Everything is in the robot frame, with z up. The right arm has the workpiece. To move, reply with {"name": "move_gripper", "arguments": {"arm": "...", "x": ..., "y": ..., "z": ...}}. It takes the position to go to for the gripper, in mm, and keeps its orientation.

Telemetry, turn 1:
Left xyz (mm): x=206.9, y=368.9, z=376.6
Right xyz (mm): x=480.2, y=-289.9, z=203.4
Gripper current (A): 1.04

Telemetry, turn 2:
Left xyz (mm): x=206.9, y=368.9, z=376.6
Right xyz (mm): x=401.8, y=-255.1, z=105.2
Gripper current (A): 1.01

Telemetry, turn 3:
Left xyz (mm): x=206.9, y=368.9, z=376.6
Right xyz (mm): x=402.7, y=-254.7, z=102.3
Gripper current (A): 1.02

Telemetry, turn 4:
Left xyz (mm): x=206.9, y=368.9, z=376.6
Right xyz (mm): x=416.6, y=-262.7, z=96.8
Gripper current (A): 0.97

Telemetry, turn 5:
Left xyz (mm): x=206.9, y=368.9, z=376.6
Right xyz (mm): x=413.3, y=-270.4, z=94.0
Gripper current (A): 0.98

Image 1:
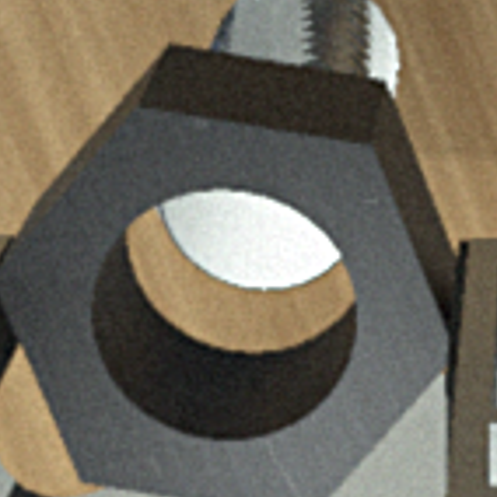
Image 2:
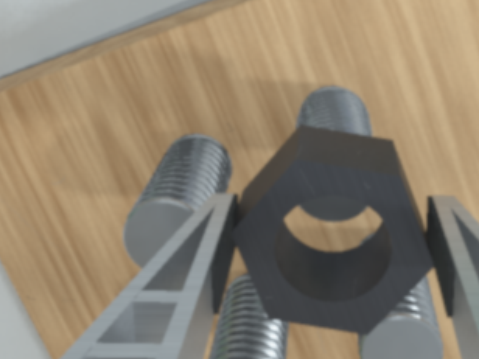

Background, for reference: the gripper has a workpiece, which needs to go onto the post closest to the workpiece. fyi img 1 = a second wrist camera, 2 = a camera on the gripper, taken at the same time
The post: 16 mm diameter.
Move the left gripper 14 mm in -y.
{"name": "move_gripper", "arguments": {"arm": "left", "x": 206.9, "y": 354.9, "z": 376.6}}

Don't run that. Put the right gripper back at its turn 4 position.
{"name": "move_gripper", "arguments": {"arm": "right", "x": 416.6, "y": -262.7, "z": 96.8}}
